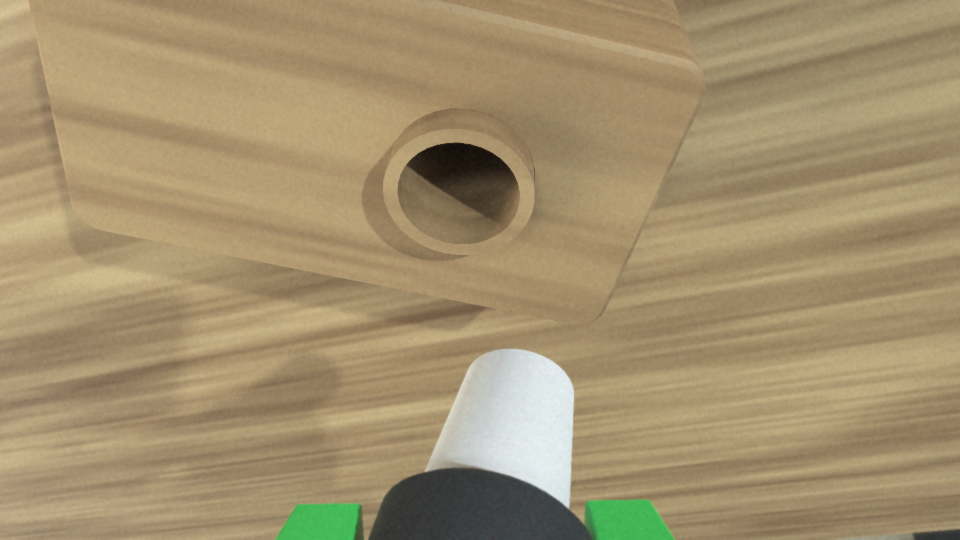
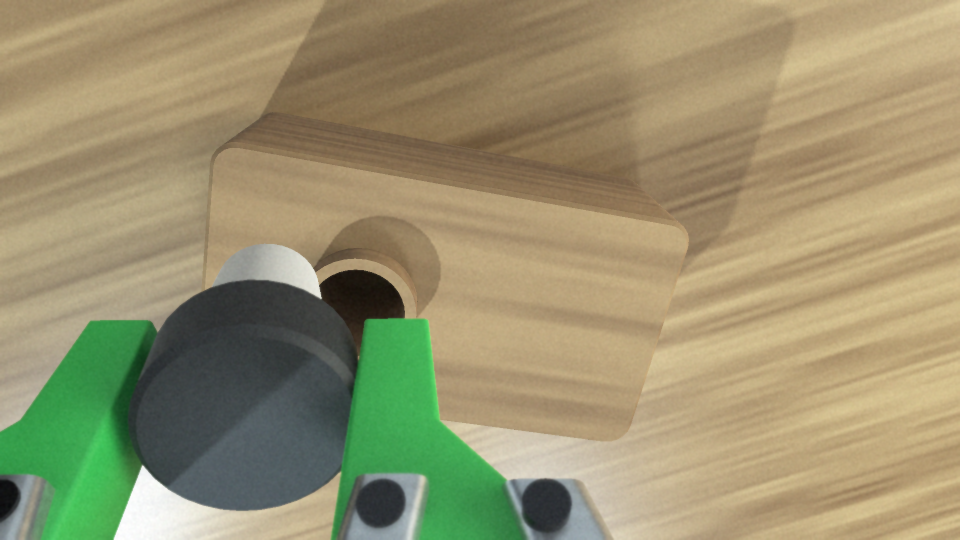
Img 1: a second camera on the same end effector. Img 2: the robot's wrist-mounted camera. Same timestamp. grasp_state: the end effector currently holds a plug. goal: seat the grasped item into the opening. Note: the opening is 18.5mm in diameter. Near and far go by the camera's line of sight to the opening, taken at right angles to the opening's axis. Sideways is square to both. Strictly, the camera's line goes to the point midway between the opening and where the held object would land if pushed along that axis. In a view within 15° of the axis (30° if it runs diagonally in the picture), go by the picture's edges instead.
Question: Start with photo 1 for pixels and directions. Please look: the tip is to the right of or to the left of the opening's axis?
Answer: right
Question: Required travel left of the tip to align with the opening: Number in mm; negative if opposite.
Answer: 11
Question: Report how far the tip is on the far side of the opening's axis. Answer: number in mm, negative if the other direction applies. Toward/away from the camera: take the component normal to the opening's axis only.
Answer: 15
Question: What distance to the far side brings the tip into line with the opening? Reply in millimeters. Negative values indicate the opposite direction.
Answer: -15
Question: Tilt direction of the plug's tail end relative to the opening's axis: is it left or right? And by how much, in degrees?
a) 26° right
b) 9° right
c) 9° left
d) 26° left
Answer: c
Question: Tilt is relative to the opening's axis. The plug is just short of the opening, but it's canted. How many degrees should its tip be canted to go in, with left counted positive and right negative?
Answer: +9°
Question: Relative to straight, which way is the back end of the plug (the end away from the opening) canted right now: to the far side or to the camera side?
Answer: Camera side
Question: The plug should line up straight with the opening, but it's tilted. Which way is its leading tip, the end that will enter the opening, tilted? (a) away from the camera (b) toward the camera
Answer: a
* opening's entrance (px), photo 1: (458, 196)
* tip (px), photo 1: (519, 389)
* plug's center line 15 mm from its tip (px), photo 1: (498, 478)
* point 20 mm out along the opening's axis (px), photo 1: (445, 285)
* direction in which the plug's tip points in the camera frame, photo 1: [0.21, -0.59, 0.78]
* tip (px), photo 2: (268, 289)
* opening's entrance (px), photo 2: (357, 313)
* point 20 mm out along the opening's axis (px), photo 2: (345, 364)
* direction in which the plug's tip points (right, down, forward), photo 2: [-0.21, -0.40, 0.89]
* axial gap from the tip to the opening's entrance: 24 mm
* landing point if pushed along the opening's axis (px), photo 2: (295, 239)
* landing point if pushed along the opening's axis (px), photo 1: (521, 276)
